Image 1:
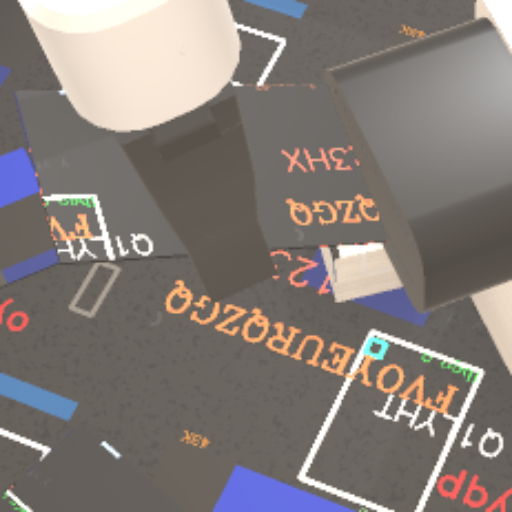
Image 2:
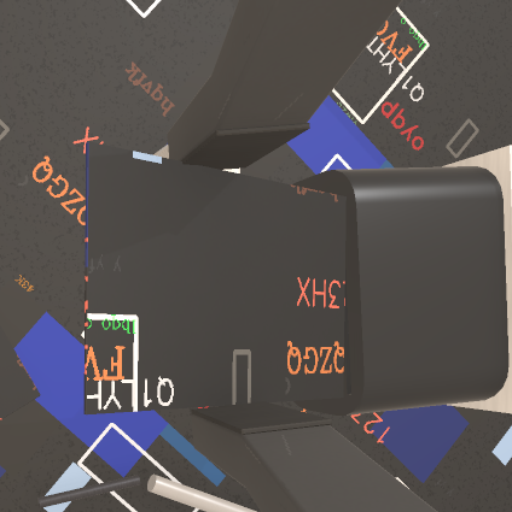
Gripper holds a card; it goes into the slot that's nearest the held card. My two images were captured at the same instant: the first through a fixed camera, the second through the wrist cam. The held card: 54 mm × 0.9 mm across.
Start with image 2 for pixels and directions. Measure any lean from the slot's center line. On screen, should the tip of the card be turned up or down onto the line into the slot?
up

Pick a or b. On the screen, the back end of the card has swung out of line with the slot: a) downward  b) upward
b

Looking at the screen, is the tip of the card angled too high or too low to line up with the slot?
Too low

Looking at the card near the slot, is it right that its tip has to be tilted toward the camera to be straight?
Yes

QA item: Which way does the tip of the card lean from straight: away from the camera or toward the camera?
The tip leans 21° away from the camera.

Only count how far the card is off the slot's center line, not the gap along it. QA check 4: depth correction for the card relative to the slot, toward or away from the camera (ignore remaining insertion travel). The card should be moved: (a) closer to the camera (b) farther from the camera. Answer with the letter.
b

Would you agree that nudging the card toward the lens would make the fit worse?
Yes
